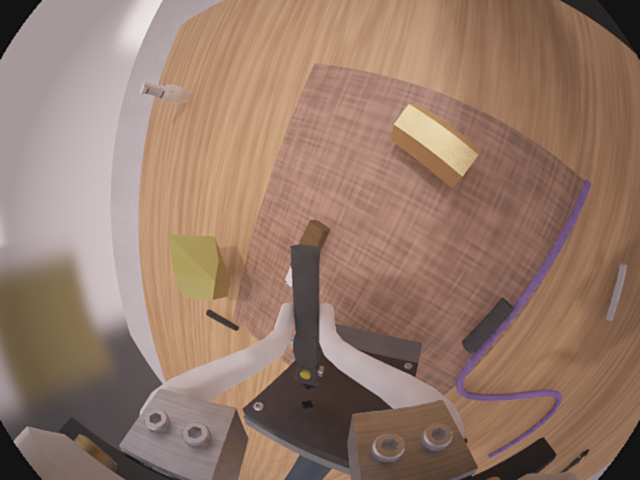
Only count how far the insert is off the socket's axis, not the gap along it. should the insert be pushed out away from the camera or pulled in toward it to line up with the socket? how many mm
pulled in toward the camera, 4.4 mm
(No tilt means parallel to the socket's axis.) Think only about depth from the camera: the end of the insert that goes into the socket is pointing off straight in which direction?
Away from the camera
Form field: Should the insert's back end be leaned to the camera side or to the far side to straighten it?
The back end should be leaned 8° to the far side.
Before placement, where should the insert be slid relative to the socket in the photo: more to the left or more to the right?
It should be slid more to the left.
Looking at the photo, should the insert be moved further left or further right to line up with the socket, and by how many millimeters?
Further left, 1.0 mm
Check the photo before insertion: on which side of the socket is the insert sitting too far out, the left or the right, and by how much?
The right, 1.0 mm
